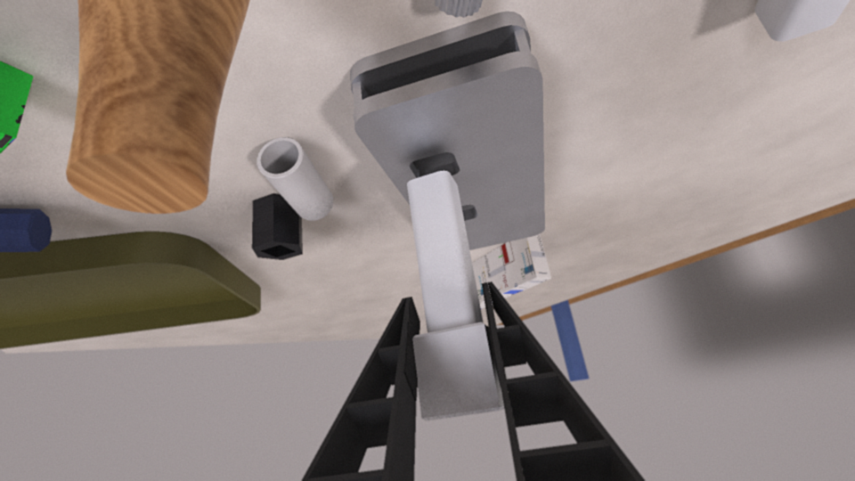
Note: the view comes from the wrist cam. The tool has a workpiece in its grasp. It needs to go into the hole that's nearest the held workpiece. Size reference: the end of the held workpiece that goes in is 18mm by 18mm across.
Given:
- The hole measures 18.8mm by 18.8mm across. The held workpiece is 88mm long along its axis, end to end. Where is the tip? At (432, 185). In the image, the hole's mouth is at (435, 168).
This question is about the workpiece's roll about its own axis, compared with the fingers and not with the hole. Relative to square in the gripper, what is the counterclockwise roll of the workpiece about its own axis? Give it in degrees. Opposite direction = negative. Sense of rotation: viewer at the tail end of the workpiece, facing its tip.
8

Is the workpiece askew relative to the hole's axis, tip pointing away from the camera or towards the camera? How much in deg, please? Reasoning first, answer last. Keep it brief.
Tip at (432, 185)
50 mm back along its center line: (452, 303)
If it were straight, that would be at (452, 303)
The difference has a component of 0.0 px away from the camera
At about 0.61 px/mm, that's 0.0 / 0.61 = 0.0 mm
Its tail end leans asin(0.0 / 50) = 0° that way
Answer: 0°

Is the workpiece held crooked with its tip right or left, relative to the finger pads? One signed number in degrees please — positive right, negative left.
0

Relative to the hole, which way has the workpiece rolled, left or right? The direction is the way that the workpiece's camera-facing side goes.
left

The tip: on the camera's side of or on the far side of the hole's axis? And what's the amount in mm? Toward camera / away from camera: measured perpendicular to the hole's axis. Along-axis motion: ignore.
far side, 1.4 mm

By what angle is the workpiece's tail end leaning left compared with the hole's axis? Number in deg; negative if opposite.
0

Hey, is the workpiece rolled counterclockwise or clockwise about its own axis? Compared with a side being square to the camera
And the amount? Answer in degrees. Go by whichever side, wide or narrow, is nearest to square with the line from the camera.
counterclockwise, 14°

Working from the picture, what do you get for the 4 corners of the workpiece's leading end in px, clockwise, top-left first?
(404, 182), (447, 168), (459, 188), (420, 200)

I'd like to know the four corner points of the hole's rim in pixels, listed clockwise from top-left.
(406, 162), (452, 150), (461, 173), (419, 184)

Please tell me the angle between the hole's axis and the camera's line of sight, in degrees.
59°

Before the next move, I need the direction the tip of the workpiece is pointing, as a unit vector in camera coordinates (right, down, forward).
[-0.14, -0.92, 0.37]

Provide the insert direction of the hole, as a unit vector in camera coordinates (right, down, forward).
[-0.14, -0.92, 0.37]

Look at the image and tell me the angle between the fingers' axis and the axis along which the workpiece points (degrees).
39°

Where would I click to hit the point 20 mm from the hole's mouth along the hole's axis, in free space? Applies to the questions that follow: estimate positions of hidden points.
(442, 211)

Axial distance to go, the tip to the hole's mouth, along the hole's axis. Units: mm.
7.0 mm

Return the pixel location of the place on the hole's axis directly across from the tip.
(437, 182)

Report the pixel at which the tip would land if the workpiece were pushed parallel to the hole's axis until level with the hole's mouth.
(430, 170)
